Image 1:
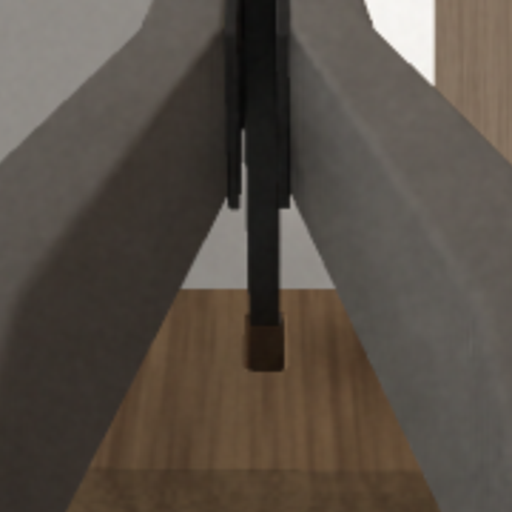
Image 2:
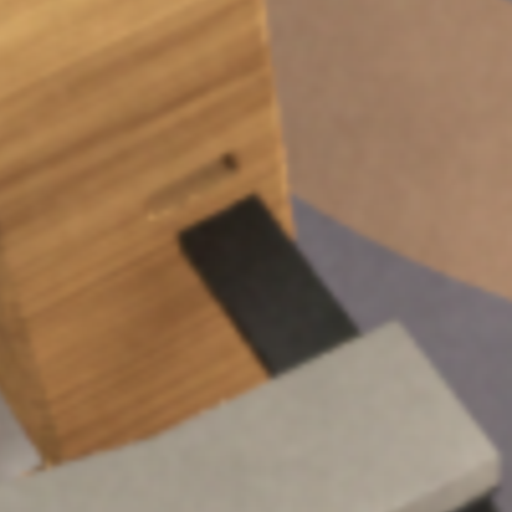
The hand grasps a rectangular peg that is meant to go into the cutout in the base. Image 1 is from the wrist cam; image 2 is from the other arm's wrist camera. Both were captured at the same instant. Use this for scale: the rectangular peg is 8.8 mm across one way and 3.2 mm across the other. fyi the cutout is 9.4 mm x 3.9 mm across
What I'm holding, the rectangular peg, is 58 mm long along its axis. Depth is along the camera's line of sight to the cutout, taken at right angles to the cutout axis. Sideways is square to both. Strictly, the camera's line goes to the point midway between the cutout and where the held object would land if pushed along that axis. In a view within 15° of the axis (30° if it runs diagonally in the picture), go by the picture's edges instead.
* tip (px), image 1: [265, 302]
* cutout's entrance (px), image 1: [265, 340]
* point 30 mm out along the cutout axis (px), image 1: [261, 82]
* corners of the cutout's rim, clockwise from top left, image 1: [248, 313], [284, 313], [284, 369], [246, 368]
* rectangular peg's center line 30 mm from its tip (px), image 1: [260, 37]
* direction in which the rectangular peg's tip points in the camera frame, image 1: [0.03, 0.93, 0.37]
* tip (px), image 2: [217, 220]
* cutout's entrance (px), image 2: [193, 186]
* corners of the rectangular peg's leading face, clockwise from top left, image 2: [174, 231], [255, 189], [258, 209], [178, 251]
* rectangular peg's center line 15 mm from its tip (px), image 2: [298, 331]
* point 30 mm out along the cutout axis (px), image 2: [357, 411]
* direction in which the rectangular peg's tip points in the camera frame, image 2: [-0.50, -0.65, 0.57]
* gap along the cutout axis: 4.8 mm
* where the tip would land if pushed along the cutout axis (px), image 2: [192, 186]
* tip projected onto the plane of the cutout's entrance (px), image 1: [265, 340]
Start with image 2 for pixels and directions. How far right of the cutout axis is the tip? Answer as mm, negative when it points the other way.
-0.1
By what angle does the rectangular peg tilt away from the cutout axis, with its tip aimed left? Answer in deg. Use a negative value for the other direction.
0
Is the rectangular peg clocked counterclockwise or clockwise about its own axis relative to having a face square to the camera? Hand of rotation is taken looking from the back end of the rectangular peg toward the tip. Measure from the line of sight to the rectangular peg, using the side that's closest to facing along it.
clockwise
